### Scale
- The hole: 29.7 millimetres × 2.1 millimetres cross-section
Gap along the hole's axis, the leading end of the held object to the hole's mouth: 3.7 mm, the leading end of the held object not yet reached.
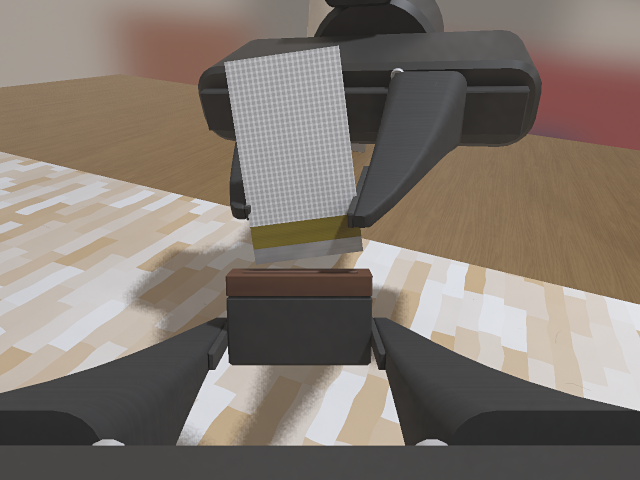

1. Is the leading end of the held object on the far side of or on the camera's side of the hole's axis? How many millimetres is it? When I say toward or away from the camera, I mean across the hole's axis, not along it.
Far side, 1.3 mm

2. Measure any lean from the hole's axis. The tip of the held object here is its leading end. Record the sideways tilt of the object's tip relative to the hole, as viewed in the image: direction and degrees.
Right, 7°

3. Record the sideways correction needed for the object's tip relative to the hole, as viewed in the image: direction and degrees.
Left, 7°

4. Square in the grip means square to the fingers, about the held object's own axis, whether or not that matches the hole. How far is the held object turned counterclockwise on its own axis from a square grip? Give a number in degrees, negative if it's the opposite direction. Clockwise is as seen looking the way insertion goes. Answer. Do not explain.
14

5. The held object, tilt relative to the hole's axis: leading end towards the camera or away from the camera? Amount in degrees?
0 deg

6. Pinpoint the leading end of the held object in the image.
[309, 257]

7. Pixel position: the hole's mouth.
[299, 272]

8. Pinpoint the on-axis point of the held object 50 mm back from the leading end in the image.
[282, 59]

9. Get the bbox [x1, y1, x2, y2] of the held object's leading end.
[257, 250, 361, 264]

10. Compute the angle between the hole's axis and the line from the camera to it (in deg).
77 deg

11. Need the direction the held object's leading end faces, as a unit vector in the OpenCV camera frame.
[0.13, 0.98, 0.15]

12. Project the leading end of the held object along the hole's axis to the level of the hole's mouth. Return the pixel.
[309, 271]

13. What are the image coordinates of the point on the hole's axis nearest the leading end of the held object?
[299, 258]
